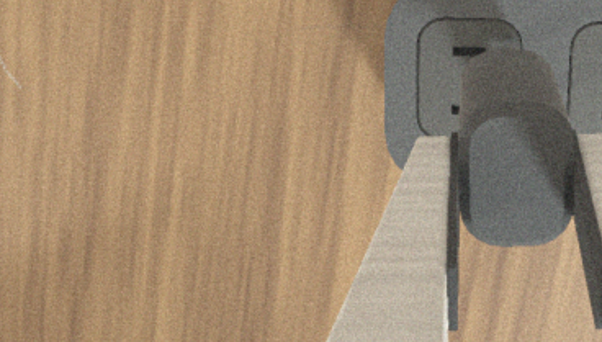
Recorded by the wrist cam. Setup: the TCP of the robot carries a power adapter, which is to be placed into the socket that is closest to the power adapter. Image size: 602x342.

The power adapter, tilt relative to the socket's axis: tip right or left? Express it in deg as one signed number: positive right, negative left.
-1
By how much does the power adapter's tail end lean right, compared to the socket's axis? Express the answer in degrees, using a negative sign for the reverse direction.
1
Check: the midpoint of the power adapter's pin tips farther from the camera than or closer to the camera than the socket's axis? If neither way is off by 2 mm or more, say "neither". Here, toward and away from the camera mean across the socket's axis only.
neither
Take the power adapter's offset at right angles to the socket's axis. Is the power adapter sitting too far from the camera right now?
No
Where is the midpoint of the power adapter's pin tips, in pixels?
(504, 79)
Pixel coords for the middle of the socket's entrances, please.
(468, 81)
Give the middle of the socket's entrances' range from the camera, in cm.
17.7 cm
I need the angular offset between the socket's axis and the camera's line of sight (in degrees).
17°
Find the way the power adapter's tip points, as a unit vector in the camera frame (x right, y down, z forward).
[0.01, -0.24, 0.97]
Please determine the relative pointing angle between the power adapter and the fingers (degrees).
8°
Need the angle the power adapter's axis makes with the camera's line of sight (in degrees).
17°
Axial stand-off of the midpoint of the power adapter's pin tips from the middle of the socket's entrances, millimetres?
2 mm
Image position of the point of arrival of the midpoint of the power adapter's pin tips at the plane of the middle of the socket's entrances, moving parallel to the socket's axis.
(503, 77)
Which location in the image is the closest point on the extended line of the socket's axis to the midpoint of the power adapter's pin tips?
(468, 83)
